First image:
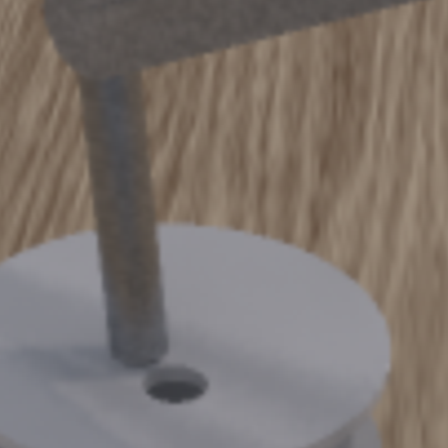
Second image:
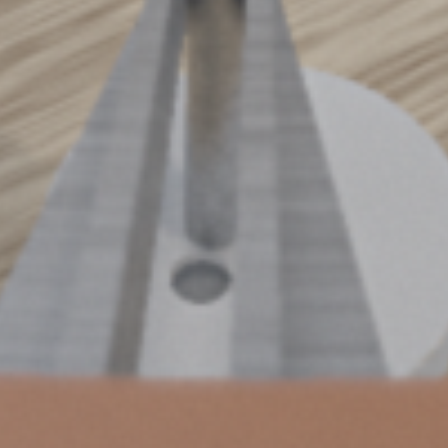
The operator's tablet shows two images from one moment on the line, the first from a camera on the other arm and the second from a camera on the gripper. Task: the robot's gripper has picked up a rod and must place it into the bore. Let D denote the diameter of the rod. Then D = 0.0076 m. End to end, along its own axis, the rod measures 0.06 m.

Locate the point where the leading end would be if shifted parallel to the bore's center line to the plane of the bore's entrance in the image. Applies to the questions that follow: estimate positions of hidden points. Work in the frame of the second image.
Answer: [212, 234]
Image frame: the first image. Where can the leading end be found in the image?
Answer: [140, 356]
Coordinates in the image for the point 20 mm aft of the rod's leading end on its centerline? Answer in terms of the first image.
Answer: [124, 210]
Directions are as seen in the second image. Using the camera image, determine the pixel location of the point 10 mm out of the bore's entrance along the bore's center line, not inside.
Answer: [198, 238]
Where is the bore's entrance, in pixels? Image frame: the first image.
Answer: [175, 384]
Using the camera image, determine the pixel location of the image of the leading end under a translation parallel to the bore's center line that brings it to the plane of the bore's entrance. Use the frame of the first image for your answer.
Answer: [140, 360]
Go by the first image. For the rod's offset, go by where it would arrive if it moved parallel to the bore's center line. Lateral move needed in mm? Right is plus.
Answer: 4.5 mm
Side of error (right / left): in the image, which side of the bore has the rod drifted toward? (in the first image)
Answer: Left
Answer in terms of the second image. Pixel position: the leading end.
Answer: [212, 231]
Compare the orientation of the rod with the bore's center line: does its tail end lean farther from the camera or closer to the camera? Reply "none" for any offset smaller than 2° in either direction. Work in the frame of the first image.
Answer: farther
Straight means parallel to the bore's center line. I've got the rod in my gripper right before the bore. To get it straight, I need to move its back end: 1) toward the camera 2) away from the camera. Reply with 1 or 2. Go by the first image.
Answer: 1
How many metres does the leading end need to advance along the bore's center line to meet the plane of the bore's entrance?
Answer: 0.0006 m
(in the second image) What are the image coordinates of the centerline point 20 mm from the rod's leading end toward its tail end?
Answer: [214, 127]
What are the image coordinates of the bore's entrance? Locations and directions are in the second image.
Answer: [201, 277]
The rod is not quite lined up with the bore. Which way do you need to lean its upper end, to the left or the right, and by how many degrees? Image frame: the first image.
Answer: To the right, 6°
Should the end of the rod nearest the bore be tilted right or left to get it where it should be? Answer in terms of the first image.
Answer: left
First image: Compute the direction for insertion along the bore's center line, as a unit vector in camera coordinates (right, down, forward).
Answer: [0.02, 0.75, 0.66]
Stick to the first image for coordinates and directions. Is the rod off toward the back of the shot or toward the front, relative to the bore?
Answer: Toward the back
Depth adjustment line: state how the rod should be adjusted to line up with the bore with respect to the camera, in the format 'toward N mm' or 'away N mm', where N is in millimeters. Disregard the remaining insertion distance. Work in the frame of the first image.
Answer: toward 5.4 mm
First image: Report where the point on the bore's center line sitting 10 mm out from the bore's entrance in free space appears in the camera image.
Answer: [176, 317]
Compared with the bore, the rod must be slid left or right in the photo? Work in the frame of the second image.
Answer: Left
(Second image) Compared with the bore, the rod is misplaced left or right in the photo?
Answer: Right
